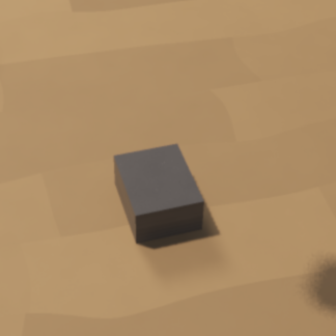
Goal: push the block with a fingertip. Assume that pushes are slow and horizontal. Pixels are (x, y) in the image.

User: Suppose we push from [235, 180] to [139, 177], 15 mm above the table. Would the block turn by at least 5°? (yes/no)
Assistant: yes
